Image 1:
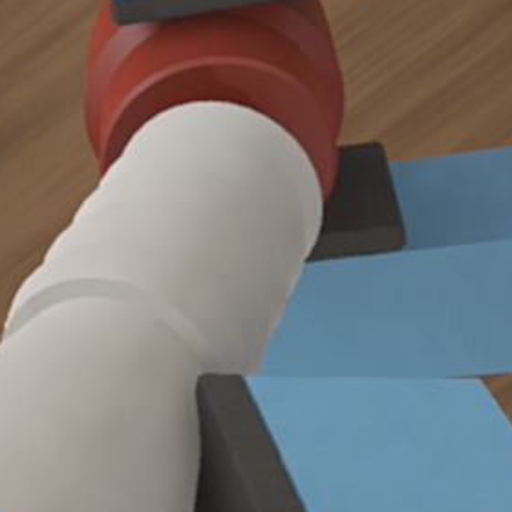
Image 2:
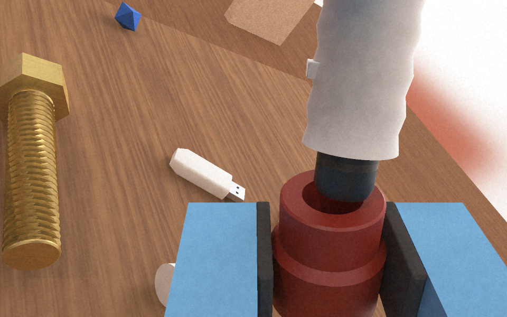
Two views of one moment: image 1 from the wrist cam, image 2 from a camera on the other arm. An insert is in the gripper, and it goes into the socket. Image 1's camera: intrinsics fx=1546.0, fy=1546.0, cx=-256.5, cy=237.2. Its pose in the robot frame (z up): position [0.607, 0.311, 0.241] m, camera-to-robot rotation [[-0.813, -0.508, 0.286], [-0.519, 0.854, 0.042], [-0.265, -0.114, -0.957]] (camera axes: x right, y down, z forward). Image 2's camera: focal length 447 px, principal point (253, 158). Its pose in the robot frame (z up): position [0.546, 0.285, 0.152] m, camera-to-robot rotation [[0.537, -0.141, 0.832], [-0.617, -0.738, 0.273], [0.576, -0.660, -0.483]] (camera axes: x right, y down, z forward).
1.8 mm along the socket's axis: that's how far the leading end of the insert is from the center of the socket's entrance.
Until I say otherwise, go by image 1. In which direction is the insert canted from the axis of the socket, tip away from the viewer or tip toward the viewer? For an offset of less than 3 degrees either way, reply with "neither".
Away

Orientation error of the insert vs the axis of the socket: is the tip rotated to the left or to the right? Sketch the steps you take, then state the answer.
Tip at (239, 159)
30 mm back along its center line: (128, 350)
If it were straight, that would be at (265, 386)
The difference has a component of 132.8 px to the left
At about 17.58 px/mm, that's 132.8 / 17.58 = 7.6 mm
Its rear end leans asin(7.6 / 30) = 15° that way, so its tip points to the right
Final answer: Right

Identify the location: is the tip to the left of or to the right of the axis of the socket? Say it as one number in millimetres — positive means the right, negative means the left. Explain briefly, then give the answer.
Tip at (239, 159), socket at (216, 164)
Gap along the axis ≈ 1.8 mm
Pushed straight in, it lands at (238, 148)
Its miss has a component of 23.9 px to the right
Scale that way ≈ 13.76 px/mm
Offset = 23.9 / 13.76 = 1.7 mm
Final answer: +1.7

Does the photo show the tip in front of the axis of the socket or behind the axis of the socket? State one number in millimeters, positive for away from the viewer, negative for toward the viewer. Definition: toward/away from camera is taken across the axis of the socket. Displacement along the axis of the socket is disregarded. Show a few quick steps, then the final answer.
Image 1: tip at (239, 159), socket at (216, 164)
Image 2: tip at (342, 192), socket at (332, 195)
Let g be the gap along the axis, d the offset away from image 1's camera, and s the offset to the right in image 1
s ≈ 1.7 mm
In image 1 it looks -0.2 mm out along the axis: 0.45 g + 0.89 d - 0.01 s = -0.2
In image 2 it looks 0.6 mm out along the axis: 0.82 g - 0.09 d - 0.57 s = 0.6
Solving: g = 1.8 mm, d = -1.1 mm
Final answer: -1.1

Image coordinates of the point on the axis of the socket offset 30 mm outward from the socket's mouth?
(234, 386)

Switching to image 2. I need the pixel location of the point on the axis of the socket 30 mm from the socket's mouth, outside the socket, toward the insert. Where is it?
(352, 10)

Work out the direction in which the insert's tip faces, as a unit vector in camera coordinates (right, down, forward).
[-0.09, 0.95, 0.28]

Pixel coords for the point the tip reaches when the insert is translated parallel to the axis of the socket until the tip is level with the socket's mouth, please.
(340, 201)

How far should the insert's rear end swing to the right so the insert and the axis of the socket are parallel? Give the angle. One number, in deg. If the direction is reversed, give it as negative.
-2

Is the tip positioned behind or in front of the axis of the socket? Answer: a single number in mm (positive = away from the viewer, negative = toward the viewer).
-1.5

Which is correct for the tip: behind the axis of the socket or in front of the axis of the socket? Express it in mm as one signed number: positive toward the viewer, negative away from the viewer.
+1.5
